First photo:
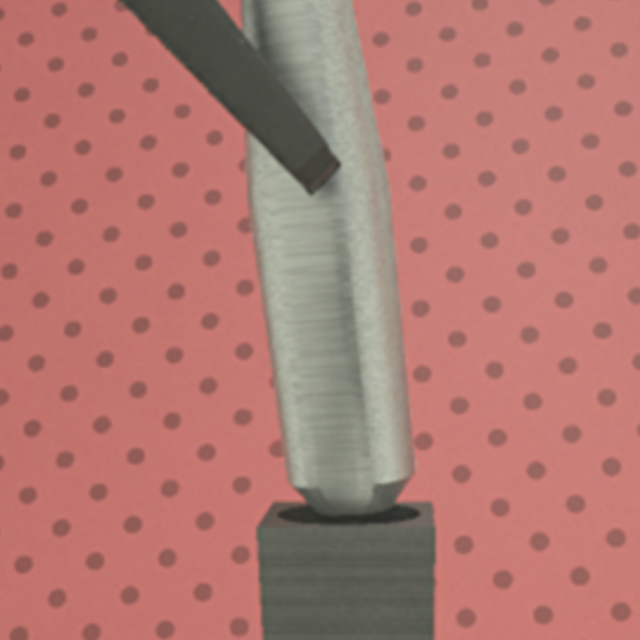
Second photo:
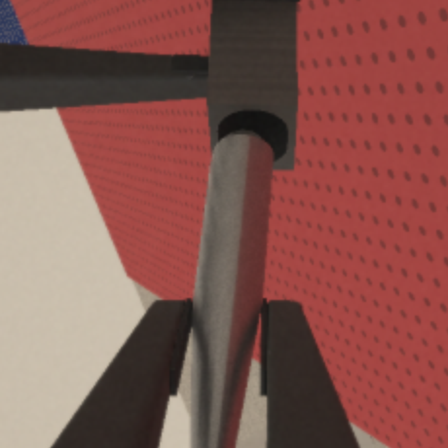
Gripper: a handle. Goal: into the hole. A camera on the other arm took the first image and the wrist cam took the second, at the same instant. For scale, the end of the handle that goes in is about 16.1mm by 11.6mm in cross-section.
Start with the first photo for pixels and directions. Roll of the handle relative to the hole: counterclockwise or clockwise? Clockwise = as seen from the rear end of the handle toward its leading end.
Clockwise

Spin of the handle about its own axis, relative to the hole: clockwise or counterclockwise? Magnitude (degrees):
Clockwise, 12.4 degrees

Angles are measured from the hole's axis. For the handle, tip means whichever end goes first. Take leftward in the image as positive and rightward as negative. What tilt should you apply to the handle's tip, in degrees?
5.3°

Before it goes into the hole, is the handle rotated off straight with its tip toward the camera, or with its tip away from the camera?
It's rotated with its tip away from the camera.

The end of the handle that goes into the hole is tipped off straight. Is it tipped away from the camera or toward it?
away

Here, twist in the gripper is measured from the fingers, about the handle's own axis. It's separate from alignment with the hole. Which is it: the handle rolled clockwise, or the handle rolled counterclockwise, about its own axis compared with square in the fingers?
Clockwise

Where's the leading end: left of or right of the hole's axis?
Right

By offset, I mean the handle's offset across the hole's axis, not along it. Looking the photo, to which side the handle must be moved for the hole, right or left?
Left

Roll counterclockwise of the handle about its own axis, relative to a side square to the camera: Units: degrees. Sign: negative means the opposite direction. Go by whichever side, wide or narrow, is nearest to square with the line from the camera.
-16.3

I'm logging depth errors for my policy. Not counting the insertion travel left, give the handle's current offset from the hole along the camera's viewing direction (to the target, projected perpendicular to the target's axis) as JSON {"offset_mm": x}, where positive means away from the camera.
{"offset_mm": -2.0}

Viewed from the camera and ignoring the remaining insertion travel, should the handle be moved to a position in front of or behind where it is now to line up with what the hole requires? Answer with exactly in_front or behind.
behind
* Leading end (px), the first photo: [355, 507]
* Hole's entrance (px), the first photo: [349, 513]
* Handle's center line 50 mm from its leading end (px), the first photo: [301, 44]
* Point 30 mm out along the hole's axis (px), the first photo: [343, 259]
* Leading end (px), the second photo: [243, 146]
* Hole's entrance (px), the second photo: [253, 139]
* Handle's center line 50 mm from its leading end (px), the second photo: [219, 377]
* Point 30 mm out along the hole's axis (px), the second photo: [250, 275]
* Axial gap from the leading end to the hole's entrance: 1.2 mm
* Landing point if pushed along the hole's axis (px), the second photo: [243, 141]
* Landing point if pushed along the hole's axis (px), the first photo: [355, 516]

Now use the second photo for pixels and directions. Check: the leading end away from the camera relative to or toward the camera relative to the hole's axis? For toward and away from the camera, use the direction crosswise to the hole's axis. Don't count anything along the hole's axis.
Away
